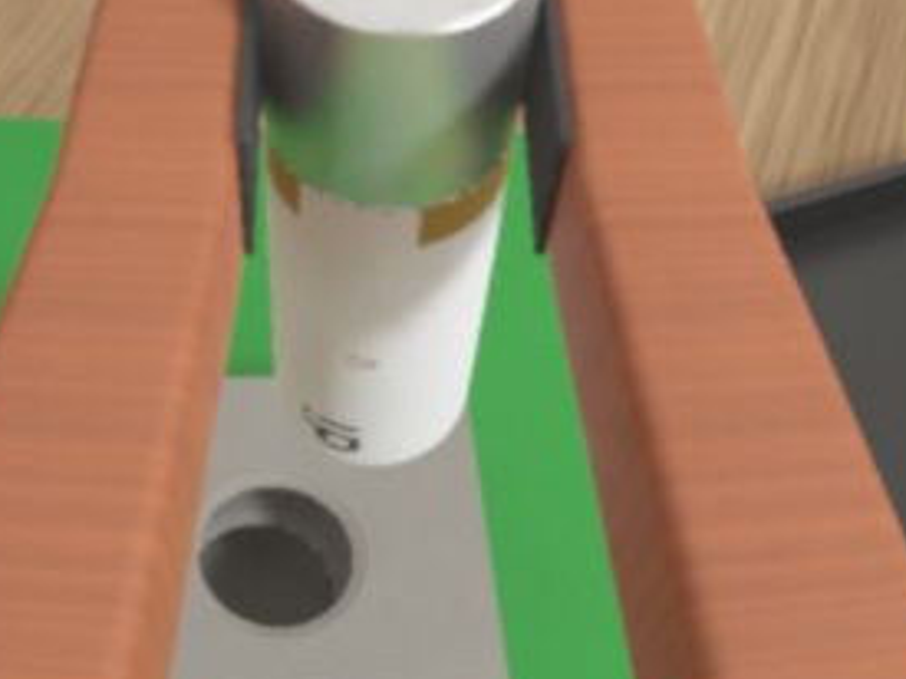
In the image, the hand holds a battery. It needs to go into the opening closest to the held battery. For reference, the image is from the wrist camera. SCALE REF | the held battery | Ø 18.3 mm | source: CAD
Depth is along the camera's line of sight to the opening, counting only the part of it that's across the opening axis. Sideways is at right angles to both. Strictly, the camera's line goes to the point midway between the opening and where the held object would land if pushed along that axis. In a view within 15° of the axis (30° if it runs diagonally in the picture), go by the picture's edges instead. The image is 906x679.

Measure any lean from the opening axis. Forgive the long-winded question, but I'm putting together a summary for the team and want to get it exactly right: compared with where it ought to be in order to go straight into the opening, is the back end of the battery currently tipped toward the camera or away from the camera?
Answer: Toward
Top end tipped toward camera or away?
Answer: toward
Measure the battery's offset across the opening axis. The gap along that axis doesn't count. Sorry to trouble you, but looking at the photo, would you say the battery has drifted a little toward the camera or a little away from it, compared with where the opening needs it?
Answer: away
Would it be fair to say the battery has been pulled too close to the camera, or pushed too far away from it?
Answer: pushed
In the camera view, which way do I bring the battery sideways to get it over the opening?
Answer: To the left
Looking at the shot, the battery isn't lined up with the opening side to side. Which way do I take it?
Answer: Left
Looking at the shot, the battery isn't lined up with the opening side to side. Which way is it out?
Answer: Right
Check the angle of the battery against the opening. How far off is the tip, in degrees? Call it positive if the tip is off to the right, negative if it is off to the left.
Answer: +8°
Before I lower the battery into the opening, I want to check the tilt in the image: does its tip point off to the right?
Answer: Yes
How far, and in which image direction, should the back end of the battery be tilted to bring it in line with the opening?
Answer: 8° to the right
